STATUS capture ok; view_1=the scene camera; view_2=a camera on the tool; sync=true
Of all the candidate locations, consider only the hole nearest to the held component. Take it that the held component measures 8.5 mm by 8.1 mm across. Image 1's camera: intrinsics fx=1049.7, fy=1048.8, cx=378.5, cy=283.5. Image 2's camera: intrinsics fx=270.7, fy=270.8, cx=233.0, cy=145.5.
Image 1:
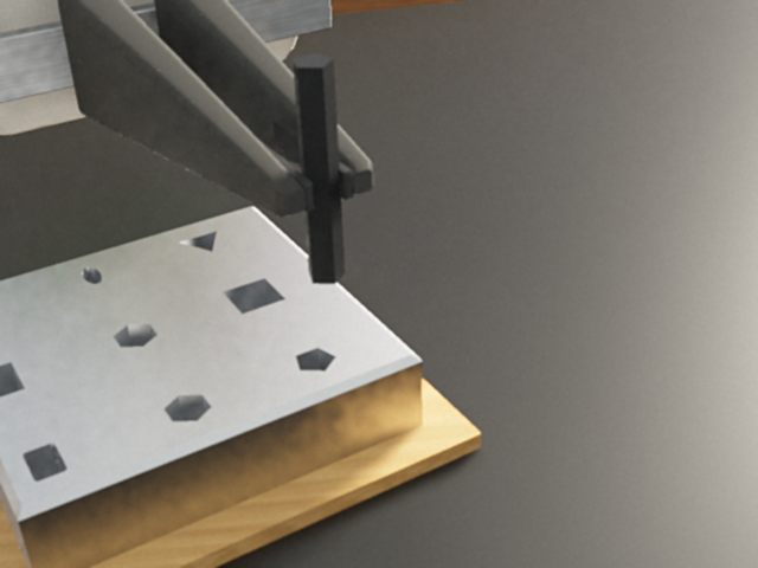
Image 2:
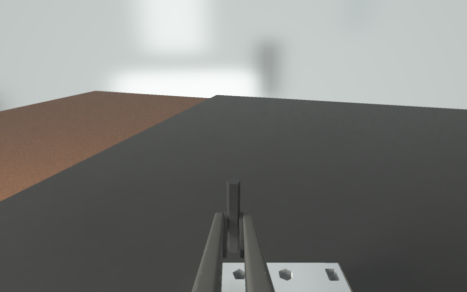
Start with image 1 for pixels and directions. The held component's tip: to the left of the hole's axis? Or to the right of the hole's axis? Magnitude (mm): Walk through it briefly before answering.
Leading end at (325, 275), hole at (314, 360)
Gap along the axis ≈ 22.6 mm
Pushed straight in, it lands at (331, 355)
Its miss has a component of 16.6 px right
Scale that way ≈ 4.17 px/mm
Offset = 16.6 / 4.17 = 4.0 mm
Answer: Right, 4.0 mm

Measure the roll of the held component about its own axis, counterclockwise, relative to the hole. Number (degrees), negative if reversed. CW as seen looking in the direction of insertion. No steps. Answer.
0

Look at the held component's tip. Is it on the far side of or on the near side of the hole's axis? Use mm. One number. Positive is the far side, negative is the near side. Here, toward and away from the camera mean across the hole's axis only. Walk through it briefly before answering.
Image 1: leading end at (325, 275), hole at (314, 360)
Image 2: leading end at (233, 248), hole at (239, 274)
Let g be the gap along the axis, d the offset away from image 1's camera, and s the offset to the right in image 1
s ≈ 4.0 mm
In image 1 it looks 19.0 mm out along the axis: 0.8 g + 0.6 d - 0.01 s = 19.0
In image 2 it looks 15.7 mm out along the axis: 0.69 g - 0.66 d + 0.3 s = 15.7
Solving: g = 22.6 mm, d = 1.6 mm
Answer: 1.6

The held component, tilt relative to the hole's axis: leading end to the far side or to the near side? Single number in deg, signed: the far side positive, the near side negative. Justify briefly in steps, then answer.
If it were straight, the held component would be seen about 58° from end-on
It's seen about 58° from end-on
Its top leans 58 - 58 = 0°
Answer: 0
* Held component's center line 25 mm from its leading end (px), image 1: (319, 178)
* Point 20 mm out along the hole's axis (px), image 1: (309, 290)
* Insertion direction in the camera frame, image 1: [0.03, 0.84, 0.54]
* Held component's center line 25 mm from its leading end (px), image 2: (233, 217)
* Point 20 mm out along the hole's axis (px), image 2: (239, 252)
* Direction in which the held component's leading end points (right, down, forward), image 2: [0.00, 0.93, 0.36]
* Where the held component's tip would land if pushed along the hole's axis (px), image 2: (233, 274)

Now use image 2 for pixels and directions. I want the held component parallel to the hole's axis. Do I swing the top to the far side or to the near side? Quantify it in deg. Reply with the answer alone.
0 degrees

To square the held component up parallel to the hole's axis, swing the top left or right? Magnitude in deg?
0 degrees
